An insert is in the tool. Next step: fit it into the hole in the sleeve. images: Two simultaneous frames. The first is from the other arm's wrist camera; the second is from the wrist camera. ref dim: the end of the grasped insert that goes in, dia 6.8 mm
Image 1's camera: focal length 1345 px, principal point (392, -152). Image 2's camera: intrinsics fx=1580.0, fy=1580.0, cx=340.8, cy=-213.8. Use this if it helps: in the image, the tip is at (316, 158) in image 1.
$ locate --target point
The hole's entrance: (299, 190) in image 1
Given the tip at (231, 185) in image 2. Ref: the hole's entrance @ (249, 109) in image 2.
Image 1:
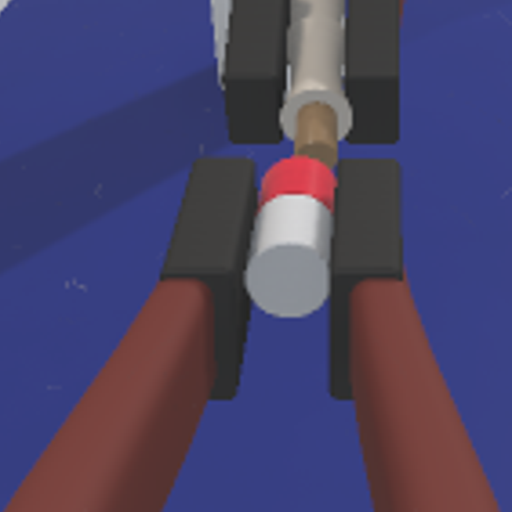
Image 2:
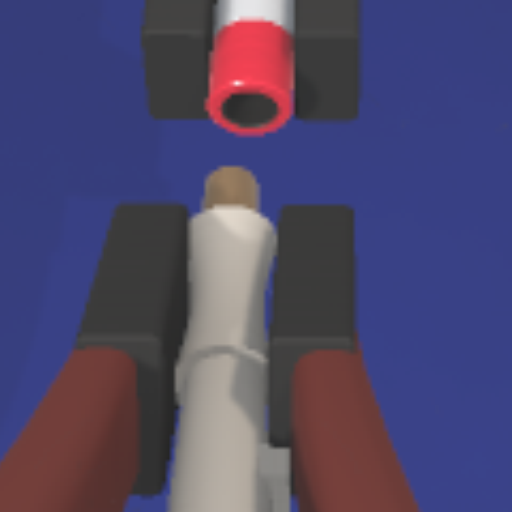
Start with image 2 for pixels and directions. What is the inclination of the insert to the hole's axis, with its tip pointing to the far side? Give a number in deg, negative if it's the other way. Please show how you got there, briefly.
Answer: Tip at (231, 185)
30 mm back along its center line: (224, 371)
If it were straight, that would be at (215, 405)
The difference has a component of 28.8 px to the near side
At about 4.66 px/mm, that's 28.8 / 4.66 = 6.2 mm
Its tail end leans asin(6.2 / 30) = 12° that way, so its tip points to the far side
So: 12
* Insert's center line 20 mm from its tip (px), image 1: (316, 82)
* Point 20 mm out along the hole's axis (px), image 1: (307, 129)
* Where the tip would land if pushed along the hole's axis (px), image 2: (236, 113)
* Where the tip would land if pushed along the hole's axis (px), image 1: (312, 195)
